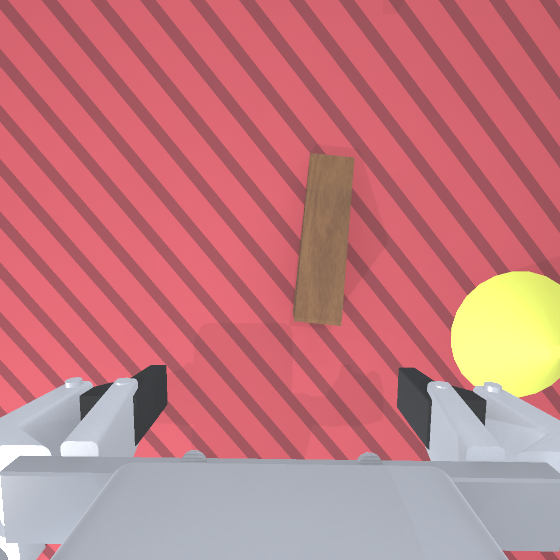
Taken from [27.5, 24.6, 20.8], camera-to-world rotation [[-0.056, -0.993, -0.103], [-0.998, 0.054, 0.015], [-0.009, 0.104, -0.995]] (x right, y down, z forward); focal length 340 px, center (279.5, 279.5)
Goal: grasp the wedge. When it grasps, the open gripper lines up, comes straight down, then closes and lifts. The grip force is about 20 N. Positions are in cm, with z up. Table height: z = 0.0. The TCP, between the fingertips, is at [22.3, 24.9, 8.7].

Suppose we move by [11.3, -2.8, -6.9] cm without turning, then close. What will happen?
The fingers miss it, and close on air.

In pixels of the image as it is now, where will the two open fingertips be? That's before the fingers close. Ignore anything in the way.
[244, 127] and [403, 127]

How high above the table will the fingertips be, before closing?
1.8 cm

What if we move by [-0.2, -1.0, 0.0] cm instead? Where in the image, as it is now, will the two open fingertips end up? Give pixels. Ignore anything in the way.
[193, 389] and [423, 392]

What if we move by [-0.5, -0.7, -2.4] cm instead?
[201, 372] and [394, 374]
